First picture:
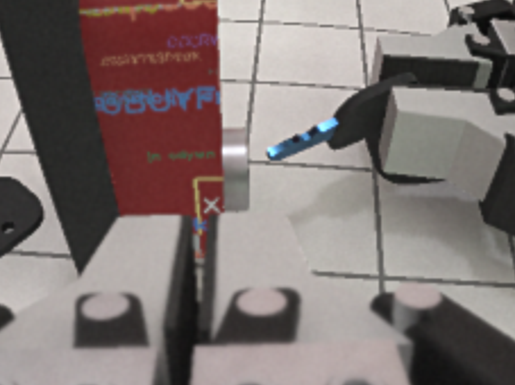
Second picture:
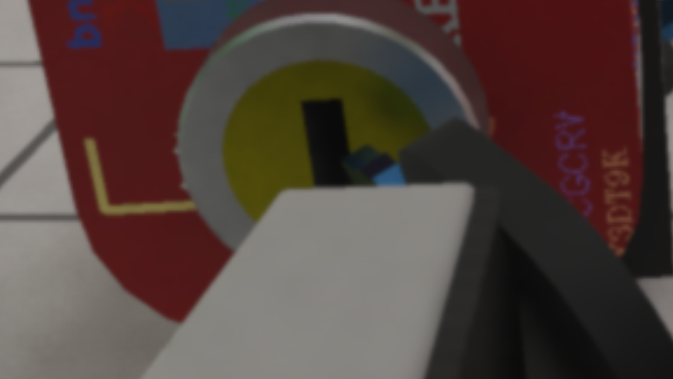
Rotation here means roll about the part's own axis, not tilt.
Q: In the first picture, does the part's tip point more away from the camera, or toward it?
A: Toward
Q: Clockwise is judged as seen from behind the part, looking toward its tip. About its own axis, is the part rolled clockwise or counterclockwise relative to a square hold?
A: Counterclockwise
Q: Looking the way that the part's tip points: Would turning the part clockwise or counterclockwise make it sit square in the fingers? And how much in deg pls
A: Clockwise, 19°
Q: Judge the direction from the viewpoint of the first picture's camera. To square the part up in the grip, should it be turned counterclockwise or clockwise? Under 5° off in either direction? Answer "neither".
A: Counterclockwise
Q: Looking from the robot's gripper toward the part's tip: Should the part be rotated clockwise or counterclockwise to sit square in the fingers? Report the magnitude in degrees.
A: Clockwise, 19°
